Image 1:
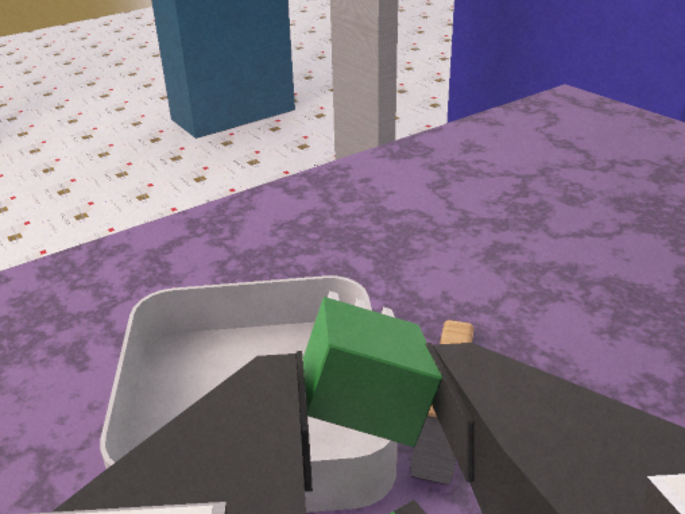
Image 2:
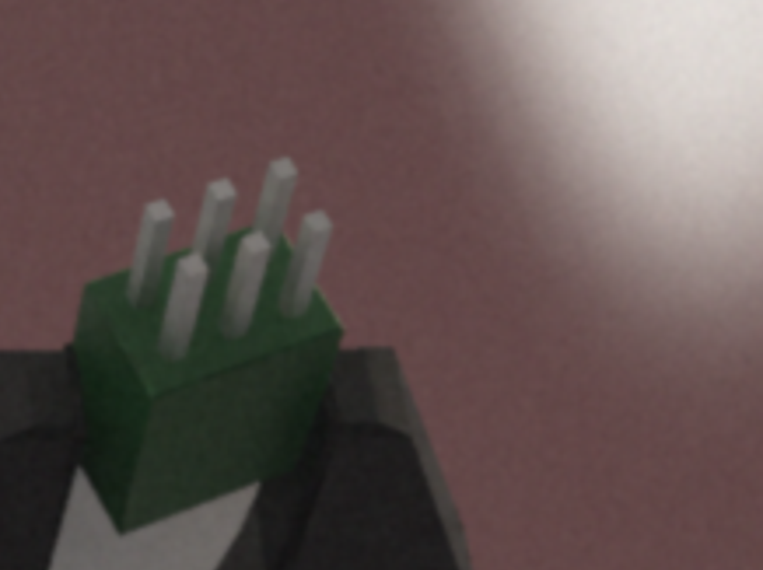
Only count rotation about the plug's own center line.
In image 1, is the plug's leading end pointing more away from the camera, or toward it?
away
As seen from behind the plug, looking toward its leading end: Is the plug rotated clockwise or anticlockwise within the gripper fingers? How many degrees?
clockwise, 21 deg
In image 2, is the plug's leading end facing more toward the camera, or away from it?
toward
